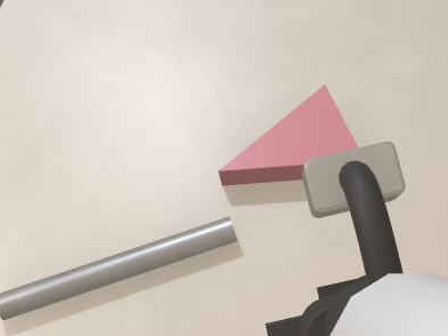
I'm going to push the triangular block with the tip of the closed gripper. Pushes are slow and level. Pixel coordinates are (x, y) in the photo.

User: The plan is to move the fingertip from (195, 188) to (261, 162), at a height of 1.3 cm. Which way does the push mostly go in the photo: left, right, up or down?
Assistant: right

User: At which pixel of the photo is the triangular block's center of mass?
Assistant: (303, 145)

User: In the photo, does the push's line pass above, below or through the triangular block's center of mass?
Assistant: Through it

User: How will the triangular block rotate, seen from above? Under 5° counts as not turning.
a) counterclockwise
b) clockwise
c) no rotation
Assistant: c
